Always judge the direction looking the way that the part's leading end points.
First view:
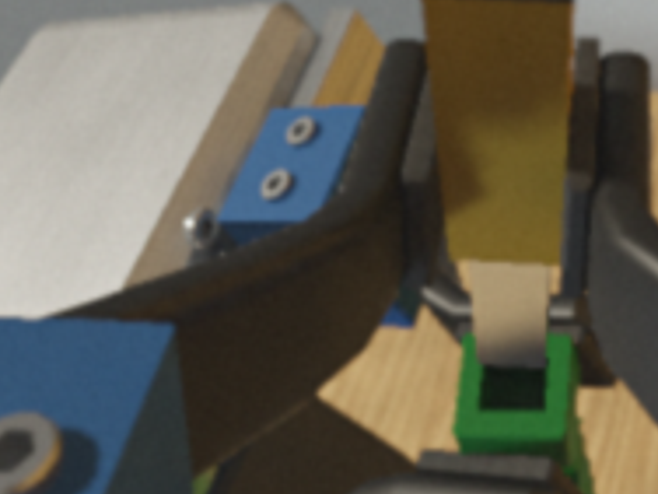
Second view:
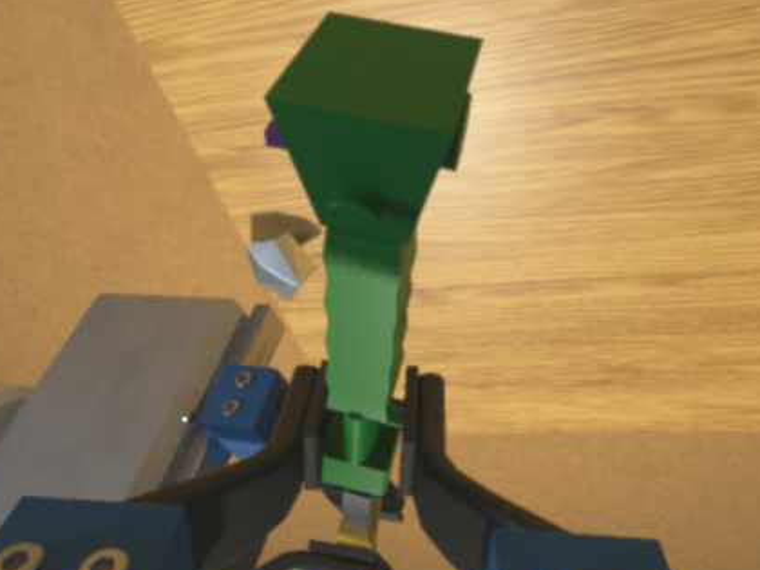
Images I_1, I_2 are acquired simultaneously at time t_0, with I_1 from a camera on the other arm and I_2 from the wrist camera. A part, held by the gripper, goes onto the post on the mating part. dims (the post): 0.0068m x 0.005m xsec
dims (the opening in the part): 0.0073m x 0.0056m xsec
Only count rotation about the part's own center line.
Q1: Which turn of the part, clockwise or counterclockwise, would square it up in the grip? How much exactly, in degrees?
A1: 9.9° counterclockwise

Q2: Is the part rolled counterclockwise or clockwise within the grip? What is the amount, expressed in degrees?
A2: 9.9° clockwise

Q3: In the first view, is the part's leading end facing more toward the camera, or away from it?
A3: Toward
